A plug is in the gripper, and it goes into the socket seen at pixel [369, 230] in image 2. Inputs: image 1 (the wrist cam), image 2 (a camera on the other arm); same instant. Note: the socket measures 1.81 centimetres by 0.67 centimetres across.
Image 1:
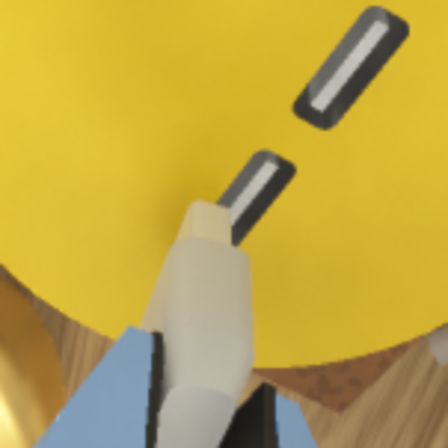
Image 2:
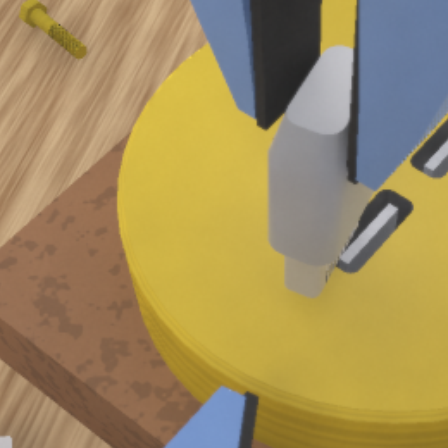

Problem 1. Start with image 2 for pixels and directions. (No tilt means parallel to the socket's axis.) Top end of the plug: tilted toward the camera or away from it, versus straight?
Away
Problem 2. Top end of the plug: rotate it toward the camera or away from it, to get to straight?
Toward
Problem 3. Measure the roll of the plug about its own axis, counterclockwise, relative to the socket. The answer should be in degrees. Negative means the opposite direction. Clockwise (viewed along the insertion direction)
13
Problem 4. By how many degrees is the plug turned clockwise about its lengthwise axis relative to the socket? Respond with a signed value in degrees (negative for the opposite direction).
-13
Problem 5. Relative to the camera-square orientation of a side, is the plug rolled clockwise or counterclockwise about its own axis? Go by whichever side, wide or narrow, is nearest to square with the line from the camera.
Clockwise
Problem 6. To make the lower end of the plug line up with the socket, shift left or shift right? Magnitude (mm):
7 mm right
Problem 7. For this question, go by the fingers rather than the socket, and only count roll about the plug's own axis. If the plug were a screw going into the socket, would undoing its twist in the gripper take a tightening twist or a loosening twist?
It would take a tightening twist of 13 degrees.
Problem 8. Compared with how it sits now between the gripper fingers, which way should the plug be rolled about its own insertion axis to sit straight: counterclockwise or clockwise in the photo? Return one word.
clockwise
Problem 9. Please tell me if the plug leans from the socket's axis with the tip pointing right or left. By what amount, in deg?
1 deg left
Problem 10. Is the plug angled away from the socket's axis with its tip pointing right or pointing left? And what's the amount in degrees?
1 deg left
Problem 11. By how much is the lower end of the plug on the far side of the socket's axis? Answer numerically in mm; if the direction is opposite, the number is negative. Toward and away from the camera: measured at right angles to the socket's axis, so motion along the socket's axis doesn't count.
-7
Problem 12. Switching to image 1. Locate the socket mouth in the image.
(244, 202)
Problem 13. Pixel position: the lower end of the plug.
(193, 251)
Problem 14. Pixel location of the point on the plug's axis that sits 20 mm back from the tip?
(190, 344)
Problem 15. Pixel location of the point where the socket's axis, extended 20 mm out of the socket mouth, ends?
(244, 295)
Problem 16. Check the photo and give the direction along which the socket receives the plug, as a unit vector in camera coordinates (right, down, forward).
[0.09, -0.61, 0.79]
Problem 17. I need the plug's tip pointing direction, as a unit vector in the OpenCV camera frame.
[0.07, -0.58, 0.81]
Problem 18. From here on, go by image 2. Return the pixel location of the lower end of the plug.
(321, 253)
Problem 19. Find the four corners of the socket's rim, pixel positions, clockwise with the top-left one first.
(384, 185), (417, 205), (352, 277), (319, 255)
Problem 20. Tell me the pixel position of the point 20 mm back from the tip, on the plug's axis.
(327, 169)
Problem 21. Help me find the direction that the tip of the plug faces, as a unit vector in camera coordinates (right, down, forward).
[0.00, 0.53, 0.85]
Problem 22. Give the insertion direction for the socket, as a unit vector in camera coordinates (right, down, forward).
[0.02, 0.51, 0.86]
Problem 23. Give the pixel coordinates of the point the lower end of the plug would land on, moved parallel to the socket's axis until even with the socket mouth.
(321, 261)
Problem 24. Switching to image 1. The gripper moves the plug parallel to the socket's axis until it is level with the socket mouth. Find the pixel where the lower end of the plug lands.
(194, 241)
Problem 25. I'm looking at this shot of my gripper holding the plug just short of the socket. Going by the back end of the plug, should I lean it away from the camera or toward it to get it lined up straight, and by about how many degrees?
Away from the camera, 2°
